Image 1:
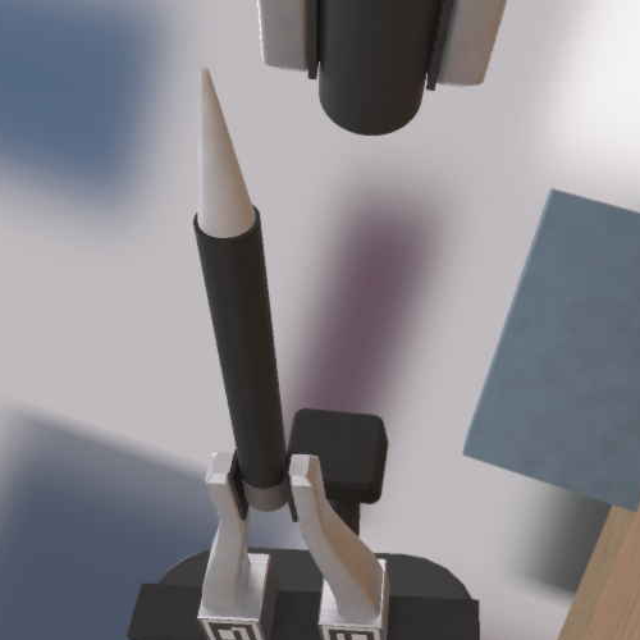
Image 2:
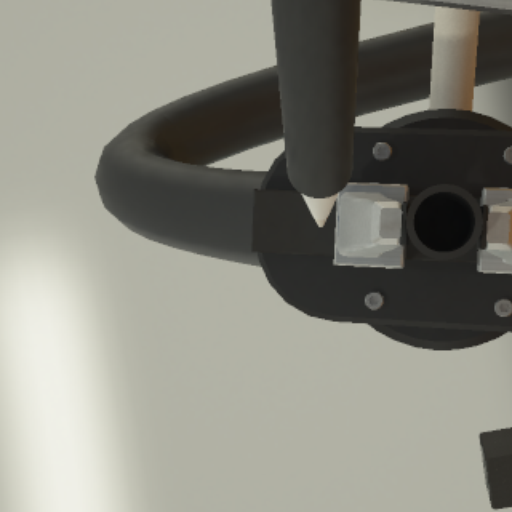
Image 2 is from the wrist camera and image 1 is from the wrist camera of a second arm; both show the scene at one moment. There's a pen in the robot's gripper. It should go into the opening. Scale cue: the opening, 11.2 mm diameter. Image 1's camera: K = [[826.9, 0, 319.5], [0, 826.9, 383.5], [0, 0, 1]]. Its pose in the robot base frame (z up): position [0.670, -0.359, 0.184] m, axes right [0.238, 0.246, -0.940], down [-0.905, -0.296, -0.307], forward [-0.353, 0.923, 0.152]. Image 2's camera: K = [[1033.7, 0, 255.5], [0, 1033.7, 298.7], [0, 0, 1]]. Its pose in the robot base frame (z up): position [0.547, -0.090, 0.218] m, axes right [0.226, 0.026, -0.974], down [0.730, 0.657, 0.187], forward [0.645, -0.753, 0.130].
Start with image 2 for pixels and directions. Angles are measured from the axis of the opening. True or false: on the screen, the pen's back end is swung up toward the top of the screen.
True
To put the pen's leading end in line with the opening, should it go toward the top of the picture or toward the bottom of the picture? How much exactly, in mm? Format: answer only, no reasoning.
Up, 0.4 mm
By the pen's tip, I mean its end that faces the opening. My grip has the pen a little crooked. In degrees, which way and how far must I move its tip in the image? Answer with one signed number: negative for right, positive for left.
-6°
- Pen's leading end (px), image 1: [204, 68]
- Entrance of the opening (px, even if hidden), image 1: [370, 91]
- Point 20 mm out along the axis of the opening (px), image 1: [361, 175]
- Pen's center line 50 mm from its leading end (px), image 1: [242, 324]
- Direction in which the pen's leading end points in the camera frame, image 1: [-0.03, -0.64, -0.77]
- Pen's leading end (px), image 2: [320, 224]
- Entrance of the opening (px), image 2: [444, 222]
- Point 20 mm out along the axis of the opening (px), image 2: [444, 220]
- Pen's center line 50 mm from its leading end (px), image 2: [318, 98]
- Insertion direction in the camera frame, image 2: [0.17, -0.06, 0.98]
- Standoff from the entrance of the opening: 0.3 mm
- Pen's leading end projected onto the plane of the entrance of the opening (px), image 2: [321, 224]
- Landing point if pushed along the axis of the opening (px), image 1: [203, 67]
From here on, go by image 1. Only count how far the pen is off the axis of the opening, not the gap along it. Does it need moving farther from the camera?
No.
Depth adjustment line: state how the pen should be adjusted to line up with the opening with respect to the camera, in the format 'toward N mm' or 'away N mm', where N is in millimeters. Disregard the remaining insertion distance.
toward 4.9 mm
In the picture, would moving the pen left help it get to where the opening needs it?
No
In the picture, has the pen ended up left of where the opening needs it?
Yes
